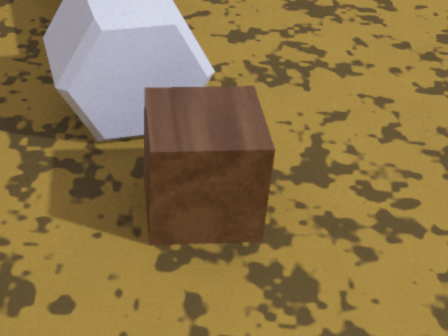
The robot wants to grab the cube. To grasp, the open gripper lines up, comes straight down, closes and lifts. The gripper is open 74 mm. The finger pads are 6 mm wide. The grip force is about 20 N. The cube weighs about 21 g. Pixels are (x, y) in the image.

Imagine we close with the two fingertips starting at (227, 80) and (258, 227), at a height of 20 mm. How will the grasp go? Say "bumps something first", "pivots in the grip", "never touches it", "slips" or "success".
success
